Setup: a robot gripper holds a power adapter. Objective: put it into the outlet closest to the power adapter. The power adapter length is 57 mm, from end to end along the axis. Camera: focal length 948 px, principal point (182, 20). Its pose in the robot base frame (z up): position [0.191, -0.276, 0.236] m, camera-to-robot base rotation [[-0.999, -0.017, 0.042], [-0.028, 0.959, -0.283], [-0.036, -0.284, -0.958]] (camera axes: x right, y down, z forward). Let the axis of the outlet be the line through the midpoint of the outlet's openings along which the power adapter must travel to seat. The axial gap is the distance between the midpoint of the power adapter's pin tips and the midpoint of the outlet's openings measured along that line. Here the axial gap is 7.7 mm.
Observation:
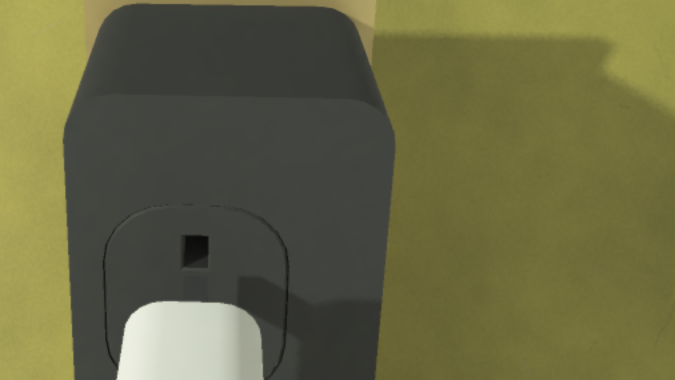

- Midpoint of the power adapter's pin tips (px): (195, 341)
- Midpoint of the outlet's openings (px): (195, 304)
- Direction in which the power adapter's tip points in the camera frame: [0.05, -0.36, 0.93]
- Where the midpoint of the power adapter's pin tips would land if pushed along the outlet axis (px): (197, 313)
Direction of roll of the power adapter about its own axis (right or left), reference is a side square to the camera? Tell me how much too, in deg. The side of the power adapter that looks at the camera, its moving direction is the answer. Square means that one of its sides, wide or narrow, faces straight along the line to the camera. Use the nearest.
2.0° left
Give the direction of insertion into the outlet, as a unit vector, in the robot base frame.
[0.00, -0.60, -0.80]
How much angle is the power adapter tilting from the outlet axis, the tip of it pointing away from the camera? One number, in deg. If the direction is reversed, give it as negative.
-0.5
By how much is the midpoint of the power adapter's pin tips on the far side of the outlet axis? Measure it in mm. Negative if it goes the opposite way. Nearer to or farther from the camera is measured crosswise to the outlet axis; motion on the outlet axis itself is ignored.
2.1
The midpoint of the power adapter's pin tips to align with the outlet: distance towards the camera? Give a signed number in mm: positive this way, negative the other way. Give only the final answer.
2.1
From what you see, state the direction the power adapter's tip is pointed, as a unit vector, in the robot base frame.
[0.00, -0.61, -0.80]
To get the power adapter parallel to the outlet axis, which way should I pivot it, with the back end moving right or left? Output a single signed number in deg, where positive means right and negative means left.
0.0
